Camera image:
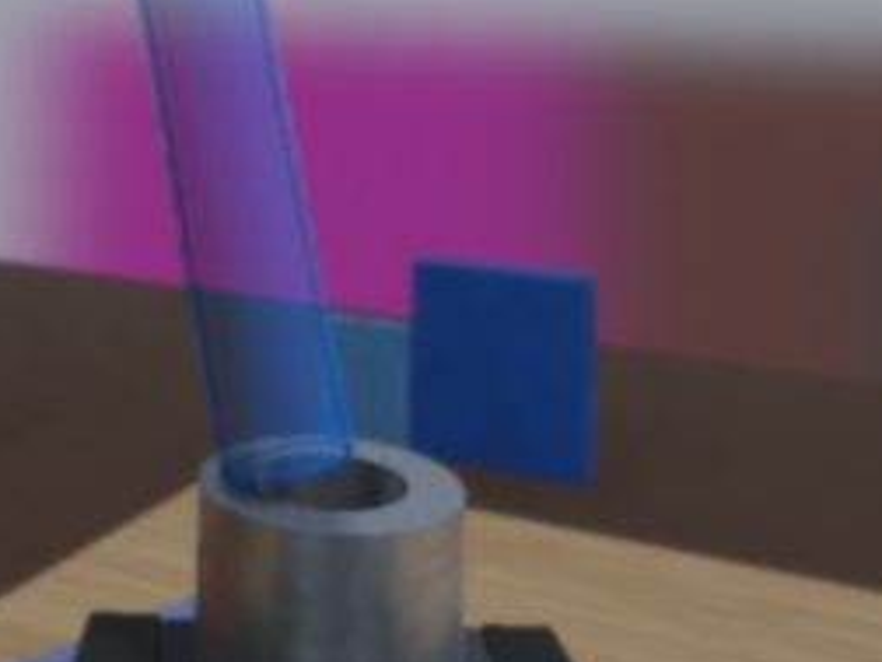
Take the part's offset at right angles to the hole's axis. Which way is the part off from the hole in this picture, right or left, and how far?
Left, 2.6 mm
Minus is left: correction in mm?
2.6 mm
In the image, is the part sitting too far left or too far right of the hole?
Left
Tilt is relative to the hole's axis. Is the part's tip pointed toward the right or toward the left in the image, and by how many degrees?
Toward the right, 13°
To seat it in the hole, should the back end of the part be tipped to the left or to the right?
right
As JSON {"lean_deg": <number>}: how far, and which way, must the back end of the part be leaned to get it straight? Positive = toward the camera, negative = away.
{"lean_deg": 4}
